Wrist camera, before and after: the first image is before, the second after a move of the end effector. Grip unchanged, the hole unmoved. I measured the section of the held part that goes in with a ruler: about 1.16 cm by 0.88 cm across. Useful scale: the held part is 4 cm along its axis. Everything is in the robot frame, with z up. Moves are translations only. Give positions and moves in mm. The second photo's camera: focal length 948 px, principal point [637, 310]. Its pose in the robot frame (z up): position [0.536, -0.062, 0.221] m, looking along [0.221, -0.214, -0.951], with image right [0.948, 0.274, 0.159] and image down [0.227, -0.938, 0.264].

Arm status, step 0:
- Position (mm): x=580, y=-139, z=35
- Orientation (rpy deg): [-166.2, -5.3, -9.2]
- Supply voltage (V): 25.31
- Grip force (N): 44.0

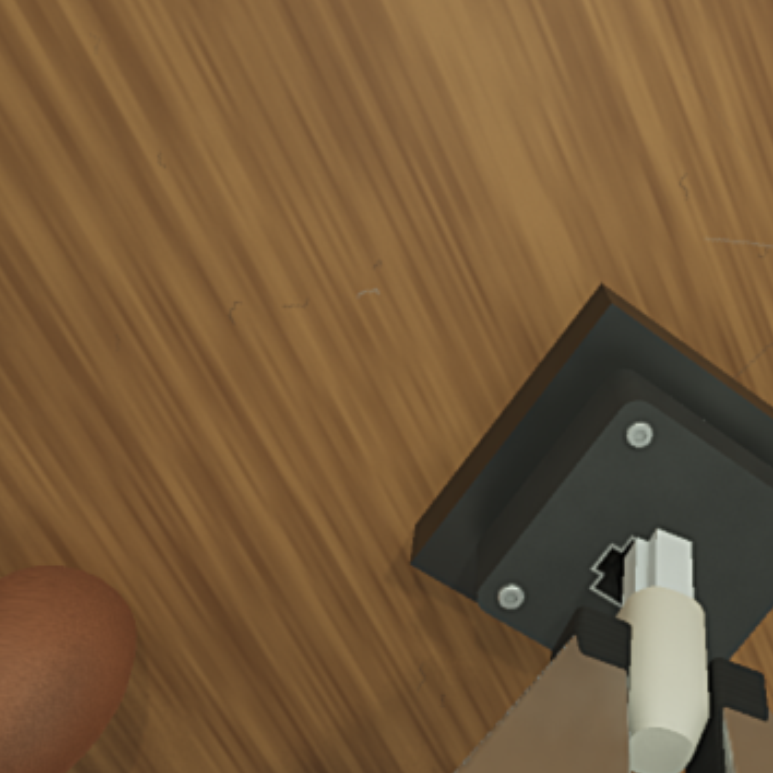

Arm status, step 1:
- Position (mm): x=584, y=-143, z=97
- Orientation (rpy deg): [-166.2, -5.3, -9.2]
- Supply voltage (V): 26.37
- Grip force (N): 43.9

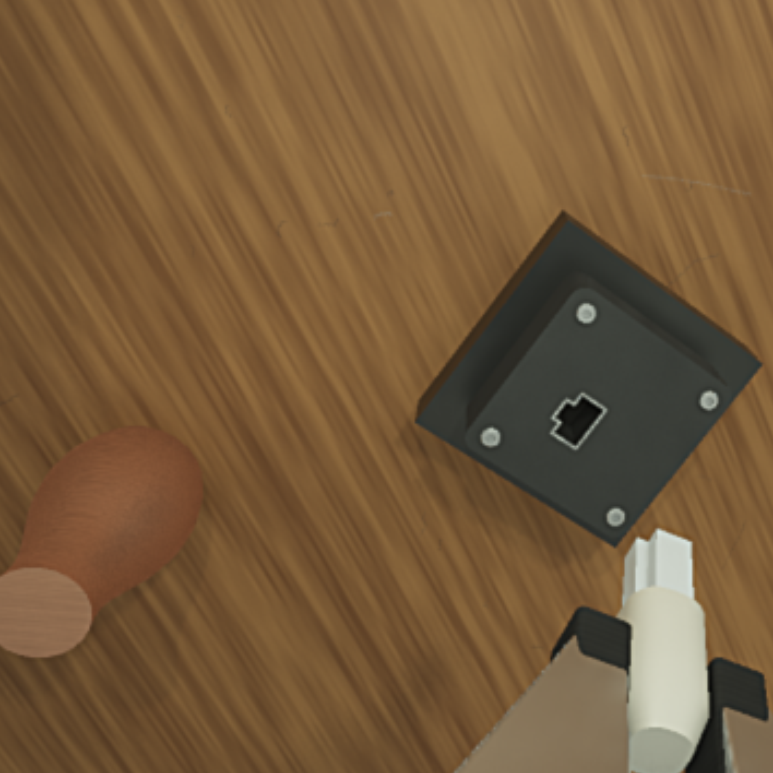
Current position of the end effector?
x=584, y=-143, z=97
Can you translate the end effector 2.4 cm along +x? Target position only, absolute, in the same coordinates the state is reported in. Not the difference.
x=608, y=-143, z=97
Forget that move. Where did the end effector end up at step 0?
x=580, y=-139, z=35
